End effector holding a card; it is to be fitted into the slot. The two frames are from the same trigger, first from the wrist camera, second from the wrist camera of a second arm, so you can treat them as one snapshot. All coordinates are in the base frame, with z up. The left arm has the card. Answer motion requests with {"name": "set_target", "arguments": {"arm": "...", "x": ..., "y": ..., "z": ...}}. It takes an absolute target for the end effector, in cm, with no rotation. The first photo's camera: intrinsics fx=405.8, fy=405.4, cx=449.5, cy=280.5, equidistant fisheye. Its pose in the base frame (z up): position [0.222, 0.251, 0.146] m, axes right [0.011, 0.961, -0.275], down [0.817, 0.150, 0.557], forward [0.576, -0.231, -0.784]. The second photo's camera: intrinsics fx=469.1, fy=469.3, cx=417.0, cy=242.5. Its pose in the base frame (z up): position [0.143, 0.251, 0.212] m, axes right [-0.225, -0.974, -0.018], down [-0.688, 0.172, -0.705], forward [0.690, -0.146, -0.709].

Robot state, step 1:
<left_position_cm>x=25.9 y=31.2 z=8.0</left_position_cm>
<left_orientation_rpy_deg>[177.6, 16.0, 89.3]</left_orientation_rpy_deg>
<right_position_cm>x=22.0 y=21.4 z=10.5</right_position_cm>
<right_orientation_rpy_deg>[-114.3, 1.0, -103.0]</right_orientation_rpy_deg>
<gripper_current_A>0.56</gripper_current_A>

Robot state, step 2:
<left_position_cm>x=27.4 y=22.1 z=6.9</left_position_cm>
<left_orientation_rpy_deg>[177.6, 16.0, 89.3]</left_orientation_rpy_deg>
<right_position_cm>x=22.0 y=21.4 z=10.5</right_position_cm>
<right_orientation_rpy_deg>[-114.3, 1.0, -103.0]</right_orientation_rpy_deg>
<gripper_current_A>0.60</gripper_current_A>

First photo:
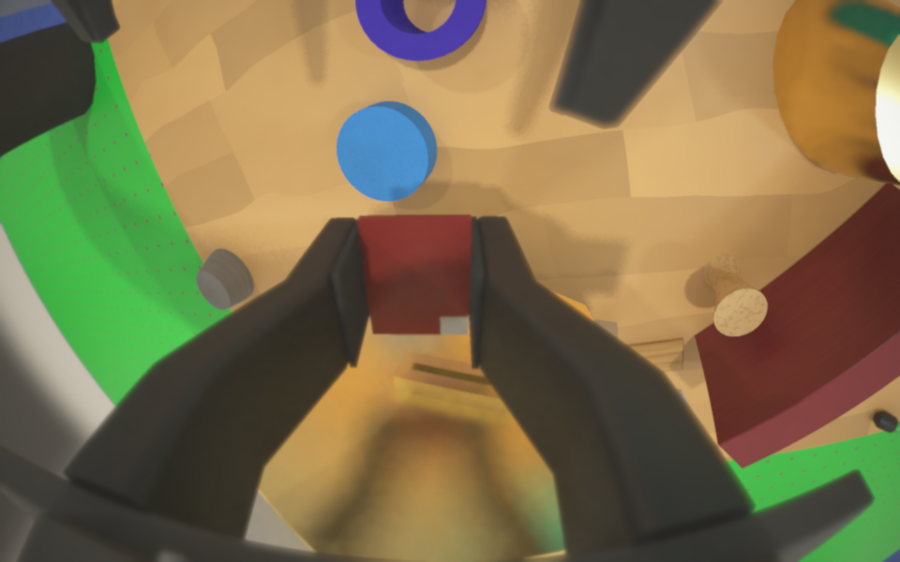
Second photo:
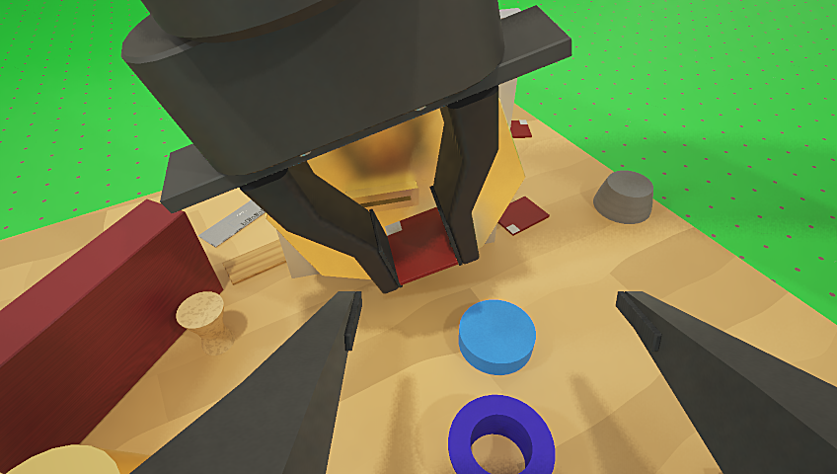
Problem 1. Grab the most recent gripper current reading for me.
0.60 A

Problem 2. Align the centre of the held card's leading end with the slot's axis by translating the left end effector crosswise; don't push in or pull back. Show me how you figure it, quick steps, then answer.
Now at x=27.4 y=22.1 z=6.9
Move by x=0.0 y=1.0 z=0.2
x: 27.4 + 0.0 = 27.4
y: 22.1 + 1.0 = 23.1
z: 6.9 + 0.2 = 7.1
=> {"name": "set_target", "arguments": {"arm": "left", "x": 27.4, "y": 23.1, "z": 7.1}}
